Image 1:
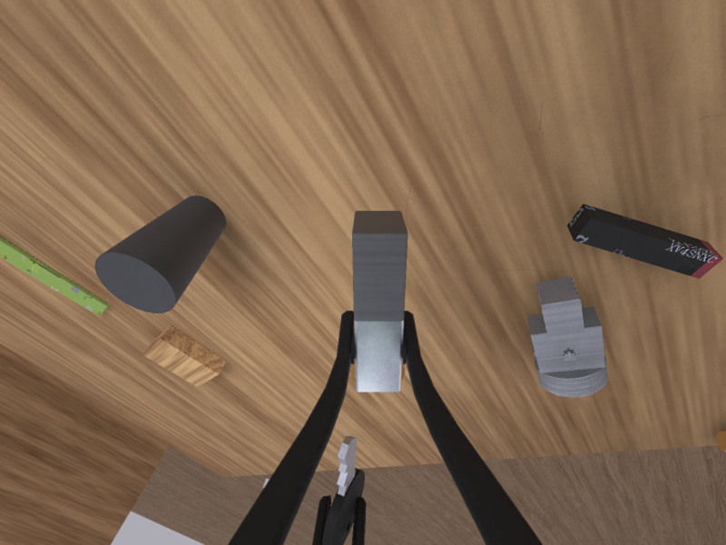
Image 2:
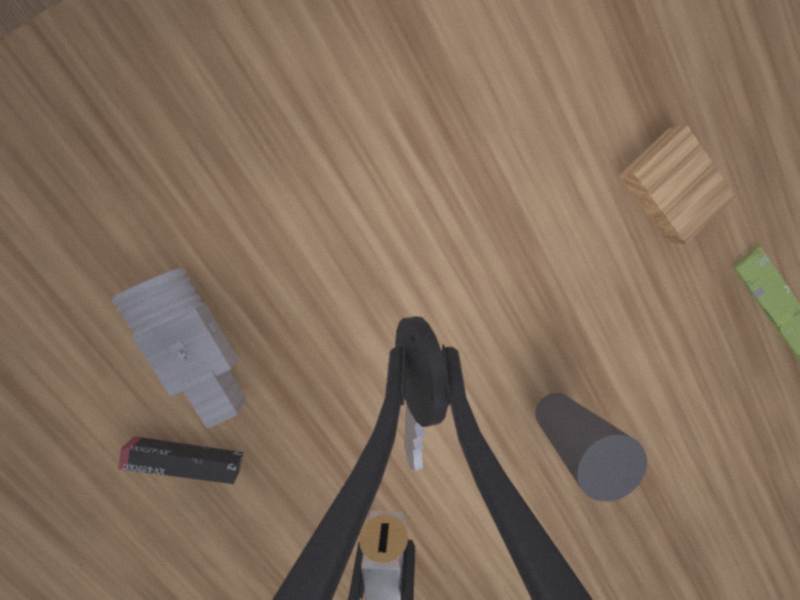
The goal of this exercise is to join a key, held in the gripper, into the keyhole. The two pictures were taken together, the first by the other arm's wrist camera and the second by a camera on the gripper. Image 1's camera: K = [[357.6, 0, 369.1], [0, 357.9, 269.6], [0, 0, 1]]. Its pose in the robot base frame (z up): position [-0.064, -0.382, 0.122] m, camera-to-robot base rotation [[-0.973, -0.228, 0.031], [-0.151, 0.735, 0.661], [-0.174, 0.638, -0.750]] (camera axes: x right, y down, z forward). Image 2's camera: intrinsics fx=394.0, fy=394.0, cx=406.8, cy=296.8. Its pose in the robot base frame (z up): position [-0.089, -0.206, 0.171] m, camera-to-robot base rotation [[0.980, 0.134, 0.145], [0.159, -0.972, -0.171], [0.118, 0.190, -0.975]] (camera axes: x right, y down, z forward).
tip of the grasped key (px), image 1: (347, 440)
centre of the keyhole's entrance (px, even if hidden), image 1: (377, 369)
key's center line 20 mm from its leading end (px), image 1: (346, 484)
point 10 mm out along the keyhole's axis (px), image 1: (377, 397)
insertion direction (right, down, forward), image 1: [0.00, -0.91, -0.41]
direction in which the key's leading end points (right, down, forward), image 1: [0.05, -0.92, -0.40]
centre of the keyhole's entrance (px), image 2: (383, 537)
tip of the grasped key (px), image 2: (412, 464)
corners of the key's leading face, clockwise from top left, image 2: (407, 461), (415, 459), (418, 466), (410, 469)
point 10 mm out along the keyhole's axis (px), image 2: (382, 516)
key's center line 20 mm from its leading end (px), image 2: (416, 409)
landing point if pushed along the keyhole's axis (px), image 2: (413, 530)
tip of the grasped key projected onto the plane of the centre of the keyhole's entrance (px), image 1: (344, 363)

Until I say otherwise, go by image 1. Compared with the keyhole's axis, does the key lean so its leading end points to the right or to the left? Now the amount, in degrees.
3° right

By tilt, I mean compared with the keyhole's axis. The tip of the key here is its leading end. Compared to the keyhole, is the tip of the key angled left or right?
Right.

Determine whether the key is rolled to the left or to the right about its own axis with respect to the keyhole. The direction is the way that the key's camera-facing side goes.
left

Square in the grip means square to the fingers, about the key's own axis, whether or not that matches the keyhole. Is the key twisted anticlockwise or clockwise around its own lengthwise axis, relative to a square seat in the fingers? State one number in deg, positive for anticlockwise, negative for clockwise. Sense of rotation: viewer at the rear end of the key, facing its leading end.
+21

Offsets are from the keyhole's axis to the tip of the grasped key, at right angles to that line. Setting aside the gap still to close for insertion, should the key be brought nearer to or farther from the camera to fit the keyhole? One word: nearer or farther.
nearer

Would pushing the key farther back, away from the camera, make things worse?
Yes

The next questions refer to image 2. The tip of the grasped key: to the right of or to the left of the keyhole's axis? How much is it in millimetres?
9.2 mm right
